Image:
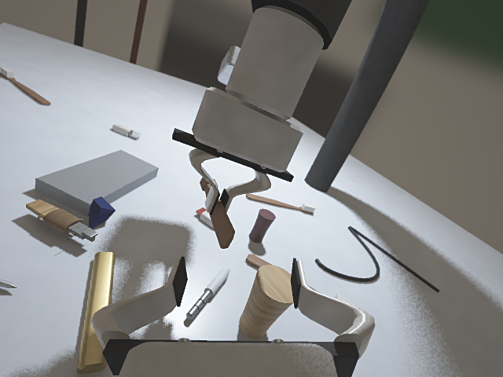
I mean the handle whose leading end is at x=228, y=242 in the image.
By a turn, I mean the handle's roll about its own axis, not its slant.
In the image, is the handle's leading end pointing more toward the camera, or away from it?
Toward
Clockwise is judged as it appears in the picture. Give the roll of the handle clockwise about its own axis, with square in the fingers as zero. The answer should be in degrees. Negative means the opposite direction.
6.7
